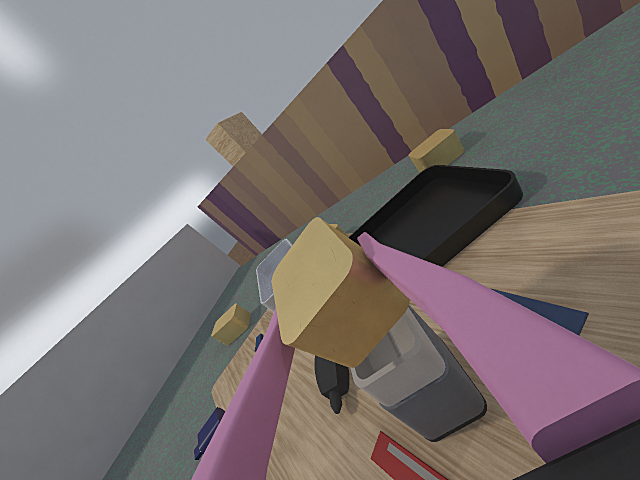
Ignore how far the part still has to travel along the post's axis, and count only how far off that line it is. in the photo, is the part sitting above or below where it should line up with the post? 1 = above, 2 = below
1
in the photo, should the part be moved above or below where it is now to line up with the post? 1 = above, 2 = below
2
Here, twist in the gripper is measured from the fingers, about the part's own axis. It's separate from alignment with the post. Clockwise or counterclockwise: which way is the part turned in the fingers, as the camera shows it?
counterclockwise
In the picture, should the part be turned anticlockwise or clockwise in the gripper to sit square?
clockwise
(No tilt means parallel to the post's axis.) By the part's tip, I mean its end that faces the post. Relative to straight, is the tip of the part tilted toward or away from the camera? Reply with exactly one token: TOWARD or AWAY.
AWAY
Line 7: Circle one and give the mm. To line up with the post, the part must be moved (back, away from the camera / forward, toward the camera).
Back, away from the camera, 1.2 mm
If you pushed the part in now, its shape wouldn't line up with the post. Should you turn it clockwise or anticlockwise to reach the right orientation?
Turn it clockwise.
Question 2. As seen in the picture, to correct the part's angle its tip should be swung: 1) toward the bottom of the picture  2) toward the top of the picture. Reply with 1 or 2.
1
